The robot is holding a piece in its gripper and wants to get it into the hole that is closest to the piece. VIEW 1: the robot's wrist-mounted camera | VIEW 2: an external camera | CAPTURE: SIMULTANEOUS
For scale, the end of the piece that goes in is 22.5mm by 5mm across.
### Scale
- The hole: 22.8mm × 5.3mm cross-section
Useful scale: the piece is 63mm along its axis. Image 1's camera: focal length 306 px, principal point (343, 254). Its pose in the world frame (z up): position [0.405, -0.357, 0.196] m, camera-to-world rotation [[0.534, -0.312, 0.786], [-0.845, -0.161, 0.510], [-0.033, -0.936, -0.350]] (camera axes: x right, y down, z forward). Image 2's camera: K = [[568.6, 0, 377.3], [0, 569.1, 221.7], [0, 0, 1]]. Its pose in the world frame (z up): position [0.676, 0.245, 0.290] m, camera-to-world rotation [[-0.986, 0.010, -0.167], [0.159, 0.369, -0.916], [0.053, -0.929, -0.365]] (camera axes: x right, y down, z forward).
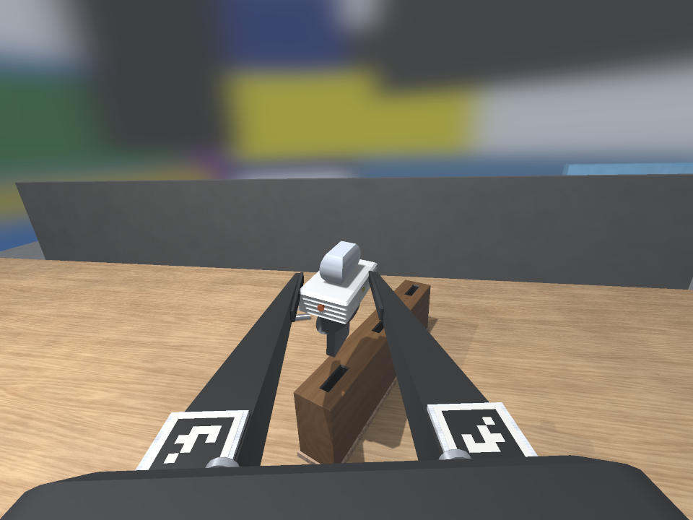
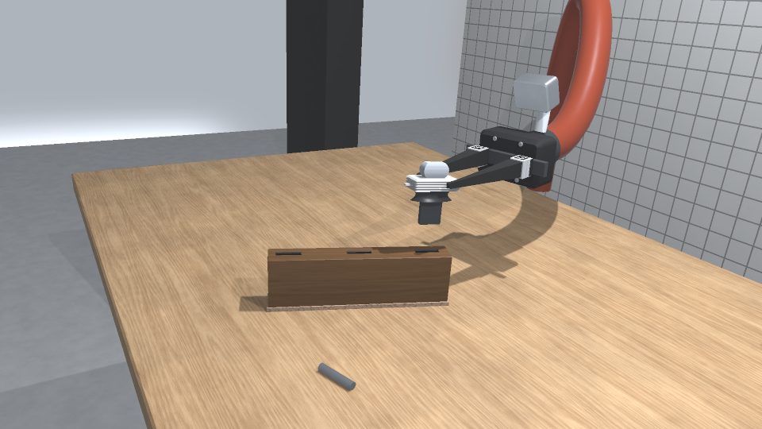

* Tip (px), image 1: (338, 344)
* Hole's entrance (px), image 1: (335, 377)
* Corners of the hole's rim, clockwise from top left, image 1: (341, 365), (347, 368), (328, 391), (321, 387)
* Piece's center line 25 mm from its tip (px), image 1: (339, 309)
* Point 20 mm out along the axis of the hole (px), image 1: (333, 351)
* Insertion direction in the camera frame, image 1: [0.03, 0.94, 0.35]
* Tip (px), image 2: (428, 223)
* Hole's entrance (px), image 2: (426, 250)
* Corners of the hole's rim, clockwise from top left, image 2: (415, 250), (436, 249), (438, 251), (416, 252)
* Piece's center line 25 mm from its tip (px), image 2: (431, 199)
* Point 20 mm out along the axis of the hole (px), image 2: (428, 232)
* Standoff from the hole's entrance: 27.7 mm
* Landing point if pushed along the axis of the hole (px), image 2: (426, 249)
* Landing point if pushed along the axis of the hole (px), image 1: (340, 381)
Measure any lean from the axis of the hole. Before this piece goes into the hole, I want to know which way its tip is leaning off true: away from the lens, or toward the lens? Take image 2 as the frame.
Toward the lens
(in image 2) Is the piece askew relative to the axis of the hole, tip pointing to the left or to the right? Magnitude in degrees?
0.3° left
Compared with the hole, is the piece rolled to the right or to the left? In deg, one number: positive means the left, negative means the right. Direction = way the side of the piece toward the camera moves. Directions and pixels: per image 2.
-9.7
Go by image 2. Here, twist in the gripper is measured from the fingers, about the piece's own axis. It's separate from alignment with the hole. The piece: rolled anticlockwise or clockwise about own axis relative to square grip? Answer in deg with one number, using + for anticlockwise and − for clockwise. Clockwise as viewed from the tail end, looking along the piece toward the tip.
-24.3
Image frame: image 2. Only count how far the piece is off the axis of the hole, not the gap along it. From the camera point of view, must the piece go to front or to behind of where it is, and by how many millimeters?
To front, 4.6 mm
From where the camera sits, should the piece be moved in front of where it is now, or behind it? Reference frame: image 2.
in front
